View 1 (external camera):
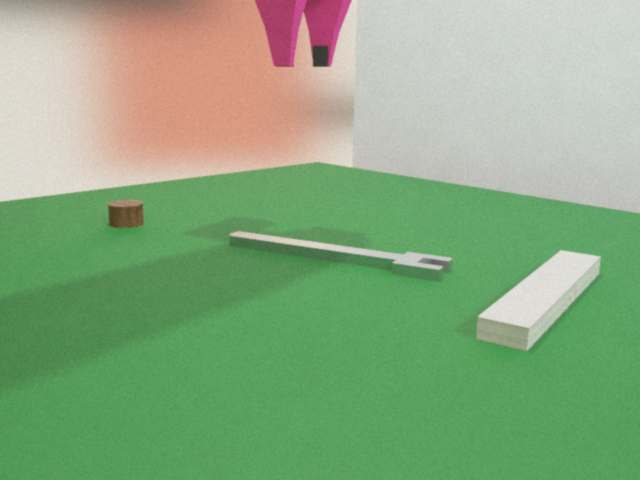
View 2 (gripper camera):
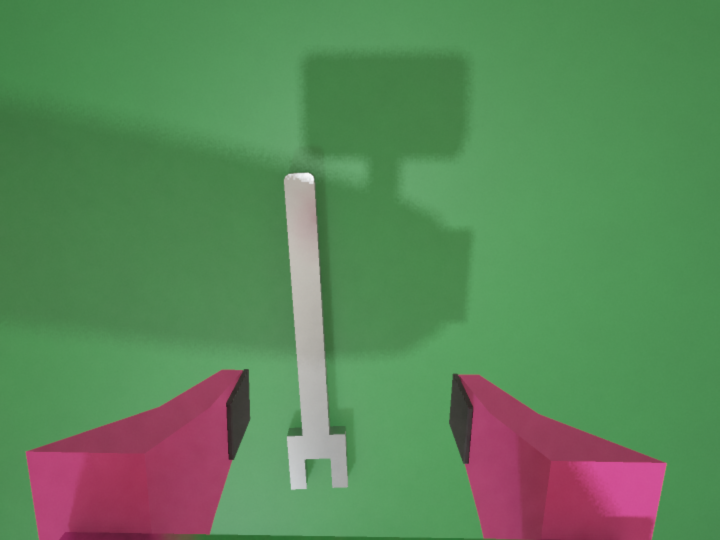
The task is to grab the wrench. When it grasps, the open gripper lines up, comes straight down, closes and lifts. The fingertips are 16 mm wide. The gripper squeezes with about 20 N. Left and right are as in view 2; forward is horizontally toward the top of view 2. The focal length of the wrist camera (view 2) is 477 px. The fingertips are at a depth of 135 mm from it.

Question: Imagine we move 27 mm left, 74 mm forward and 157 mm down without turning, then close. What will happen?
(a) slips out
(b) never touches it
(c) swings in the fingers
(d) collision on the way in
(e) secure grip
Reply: b

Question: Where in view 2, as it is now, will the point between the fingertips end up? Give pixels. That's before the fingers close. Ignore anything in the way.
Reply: (304, 143)
